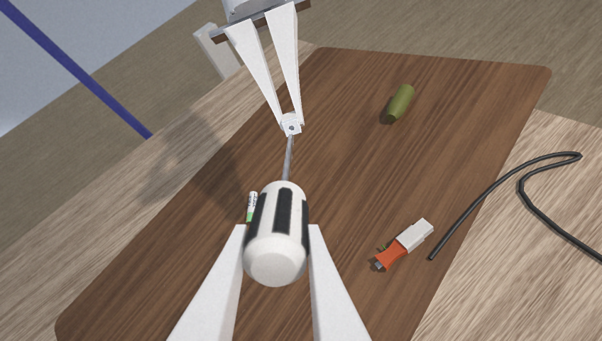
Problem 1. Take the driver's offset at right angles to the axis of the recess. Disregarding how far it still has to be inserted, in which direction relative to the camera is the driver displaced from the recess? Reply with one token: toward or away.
toward

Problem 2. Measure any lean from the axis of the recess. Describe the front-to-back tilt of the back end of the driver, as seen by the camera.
Leaning toward the camera

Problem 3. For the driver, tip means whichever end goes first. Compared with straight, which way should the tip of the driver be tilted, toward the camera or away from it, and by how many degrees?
Toward the camera, 2.1°

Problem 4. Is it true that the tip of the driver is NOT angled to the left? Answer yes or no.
yes

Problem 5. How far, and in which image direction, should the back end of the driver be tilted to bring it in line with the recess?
2.9° to the right
